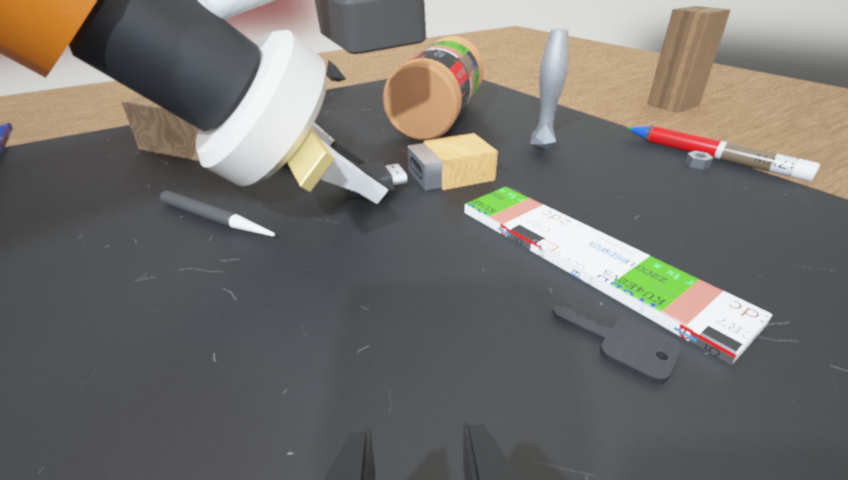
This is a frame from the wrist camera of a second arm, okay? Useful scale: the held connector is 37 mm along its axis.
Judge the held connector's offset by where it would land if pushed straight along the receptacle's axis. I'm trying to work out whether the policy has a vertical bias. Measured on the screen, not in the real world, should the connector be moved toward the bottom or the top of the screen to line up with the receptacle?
Top
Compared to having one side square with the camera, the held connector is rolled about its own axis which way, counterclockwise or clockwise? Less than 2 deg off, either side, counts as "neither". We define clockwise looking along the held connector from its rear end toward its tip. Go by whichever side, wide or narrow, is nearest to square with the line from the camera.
Clockwise
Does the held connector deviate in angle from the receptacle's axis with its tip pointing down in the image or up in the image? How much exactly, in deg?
0 deg
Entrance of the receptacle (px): x=416, y=167
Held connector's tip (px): x=402, y=173
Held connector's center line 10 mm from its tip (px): x=386, y=175
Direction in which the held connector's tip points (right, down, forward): [0.93, -0.21, 0.29]
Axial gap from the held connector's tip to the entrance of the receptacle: 10 mm
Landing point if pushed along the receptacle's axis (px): x=416, y=170
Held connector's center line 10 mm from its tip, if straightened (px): x=386, y=175
